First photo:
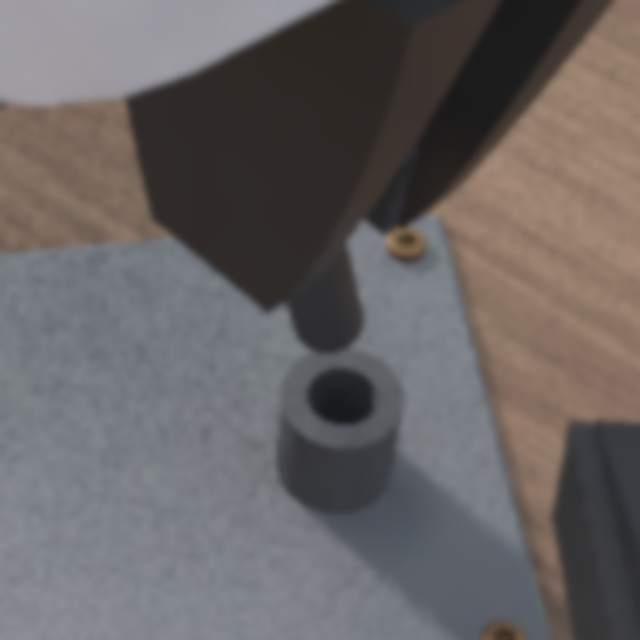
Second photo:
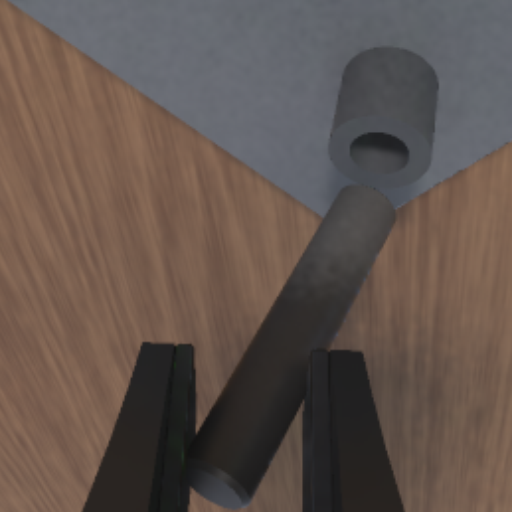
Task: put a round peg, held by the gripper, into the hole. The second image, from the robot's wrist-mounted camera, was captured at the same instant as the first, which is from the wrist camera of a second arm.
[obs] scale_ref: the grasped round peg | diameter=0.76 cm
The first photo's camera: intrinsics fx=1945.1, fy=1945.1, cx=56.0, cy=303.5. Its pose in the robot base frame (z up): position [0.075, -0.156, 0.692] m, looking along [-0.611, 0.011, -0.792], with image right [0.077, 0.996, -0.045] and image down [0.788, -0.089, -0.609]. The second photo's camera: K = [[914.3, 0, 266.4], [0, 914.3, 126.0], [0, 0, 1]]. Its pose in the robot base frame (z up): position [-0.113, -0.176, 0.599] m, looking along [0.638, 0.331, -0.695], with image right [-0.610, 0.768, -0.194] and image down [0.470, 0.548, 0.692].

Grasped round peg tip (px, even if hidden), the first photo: [329, 323]
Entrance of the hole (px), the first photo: [342, 396]
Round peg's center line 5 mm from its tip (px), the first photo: [323, 303]
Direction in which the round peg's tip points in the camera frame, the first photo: [0.24, 0.43, 0.87]
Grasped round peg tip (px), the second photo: [368, 204]
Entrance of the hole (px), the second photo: [379, 153]
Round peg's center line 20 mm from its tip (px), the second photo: [296, 334]
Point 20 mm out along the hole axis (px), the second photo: [360, 277]
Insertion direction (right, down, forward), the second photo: [0.19, -0.69, 0.70]
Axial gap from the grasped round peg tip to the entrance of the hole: 11.1 mm
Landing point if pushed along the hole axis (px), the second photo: [378, 139]
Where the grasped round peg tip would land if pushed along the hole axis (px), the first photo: [322, 384]

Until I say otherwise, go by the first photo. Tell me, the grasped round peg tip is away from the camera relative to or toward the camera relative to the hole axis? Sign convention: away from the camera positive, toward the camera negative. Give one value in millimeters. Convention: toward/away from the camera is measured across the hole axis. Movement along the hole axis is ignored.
1.3

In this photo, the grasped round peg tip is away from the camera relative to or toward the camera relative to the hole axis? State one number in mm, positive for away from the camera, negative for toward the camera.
1.3

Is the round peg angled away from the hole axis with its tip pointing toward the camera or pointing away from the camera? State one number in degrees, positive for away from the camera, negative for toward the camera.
13

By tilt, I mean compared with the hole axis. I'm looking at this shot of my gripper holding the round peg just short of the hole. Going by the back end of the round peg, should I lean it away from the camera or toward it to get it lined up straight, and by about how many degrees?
Away from the camera, 13°
